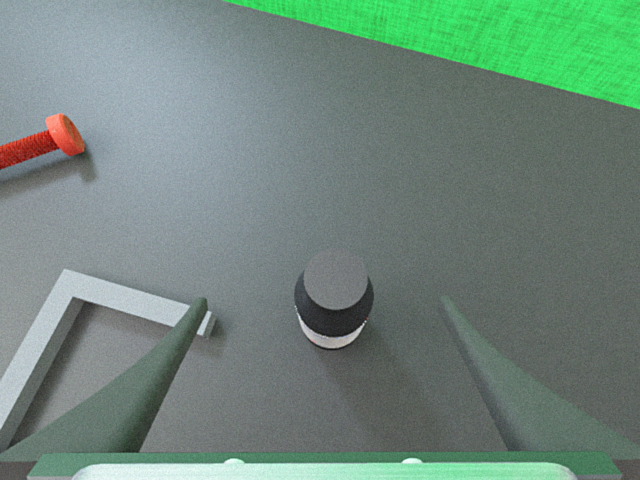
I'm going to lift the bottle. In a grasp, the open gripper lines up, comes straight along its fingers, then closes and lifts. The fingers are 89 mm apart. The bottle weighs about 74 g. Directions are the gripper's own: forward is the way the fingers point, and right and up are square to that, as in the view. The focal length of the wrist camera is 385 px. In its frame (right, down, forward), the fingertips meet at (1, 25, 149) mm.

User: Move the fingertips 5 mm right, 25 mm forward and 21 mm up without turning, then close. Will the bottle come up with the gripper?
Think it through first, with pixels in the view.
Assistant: Open fingertips: (229, 230) and (437, 229)
Their height above the table: 106 mm
Way in: clear.
Between the pads: nothing. They close 13 mm to the side of it.
Answer: No.
